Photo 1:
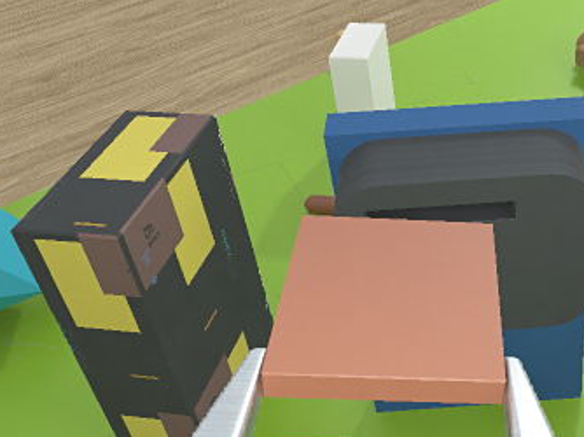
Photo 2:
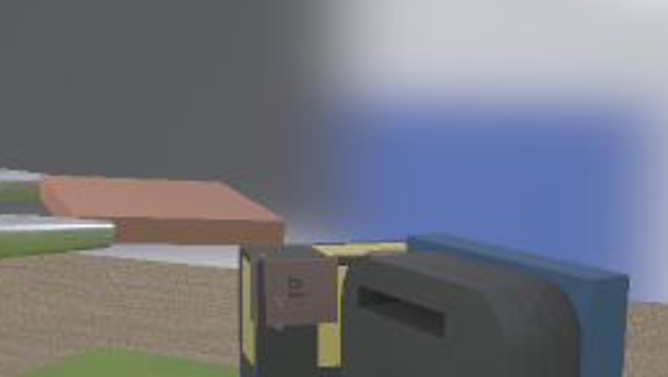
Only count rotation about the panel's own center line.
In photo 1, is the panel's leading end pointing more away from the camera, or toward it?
away
